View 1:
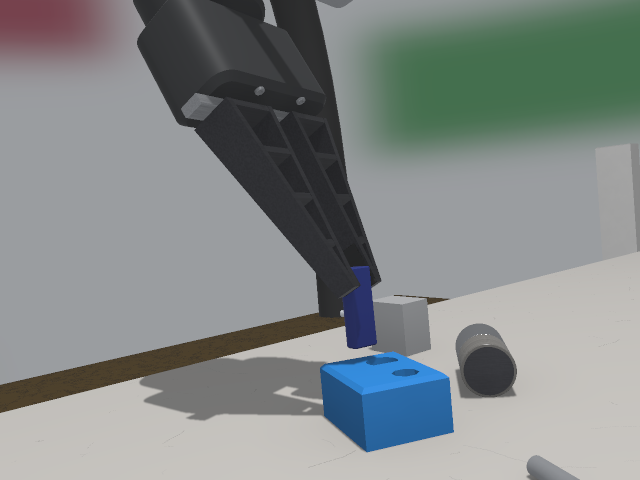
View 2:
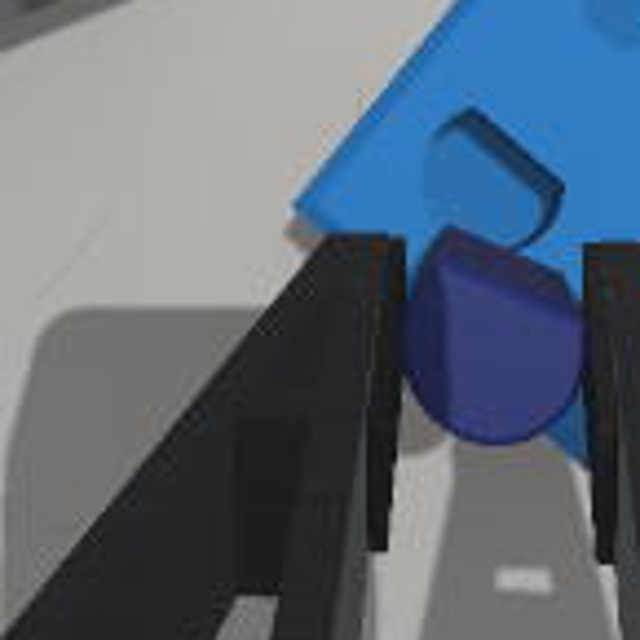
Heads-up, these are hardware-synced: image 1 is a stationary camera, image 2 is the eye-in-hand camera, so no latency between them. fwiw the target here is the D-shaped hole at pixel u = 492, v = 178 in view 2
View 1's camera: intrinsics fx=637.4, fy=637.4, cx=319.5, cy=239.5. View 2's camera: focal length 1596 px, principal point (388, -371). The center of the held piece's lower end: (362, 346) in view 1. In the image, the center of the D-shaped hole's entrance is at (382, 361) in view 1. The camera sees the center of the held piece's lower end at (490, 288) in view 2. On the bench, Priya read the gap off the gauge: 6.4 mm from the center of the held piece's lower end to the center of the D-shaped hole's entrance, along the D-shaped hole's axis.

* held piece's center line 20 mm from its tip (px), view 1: (358, 303)
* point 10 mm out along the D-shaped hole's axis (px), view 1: (380, 339)
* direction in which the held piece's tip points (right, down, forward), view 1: [0.10, 0.99, 0.00]
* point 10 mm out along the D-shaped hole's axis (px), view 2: (498, 179)
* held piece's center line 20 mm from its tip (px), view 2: (492, 314)
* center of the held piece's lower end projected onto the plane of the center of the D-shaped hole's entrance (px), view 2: (487, 284)
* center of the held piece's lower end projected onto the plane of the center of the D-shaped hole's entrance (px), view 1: (363, 359)

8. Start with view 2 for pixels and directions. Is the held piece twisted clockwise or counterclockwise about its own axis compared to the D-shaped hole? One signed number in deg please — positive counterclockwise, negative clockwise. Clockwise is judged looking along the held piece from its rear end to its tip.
18

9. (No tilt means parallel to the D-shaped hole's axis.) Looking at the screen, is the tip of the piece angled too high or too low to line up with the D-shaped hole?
Too high

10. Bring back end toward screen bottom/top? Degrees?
Toward screen top, 2°

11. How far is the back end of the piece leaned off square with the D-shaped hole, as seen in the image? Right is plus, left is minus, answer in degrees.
-3°

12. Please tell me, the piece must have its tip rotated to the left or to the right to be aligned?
To the left.

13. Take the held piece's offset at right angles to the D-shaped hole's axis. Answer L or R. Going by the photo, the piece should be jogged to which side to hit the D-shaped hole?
R

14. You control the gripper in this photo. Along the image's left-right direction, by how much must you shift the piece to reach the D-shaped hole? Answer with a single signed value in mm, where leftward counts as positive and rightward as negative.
-0.8 mm

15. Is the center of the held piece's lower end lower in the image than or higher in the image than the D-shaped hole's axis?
lower

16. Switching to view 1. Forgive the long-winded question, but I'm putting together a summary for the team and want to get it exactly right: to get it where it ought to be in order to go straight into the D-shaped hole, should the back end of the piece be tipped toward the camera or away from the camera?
Toward

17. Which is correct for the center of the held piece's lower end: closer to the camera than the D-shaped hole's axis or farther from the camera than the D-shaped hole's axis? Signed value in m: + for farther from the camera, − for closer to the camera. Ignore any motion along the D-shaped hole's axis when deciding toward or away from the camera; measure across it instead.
0.0053
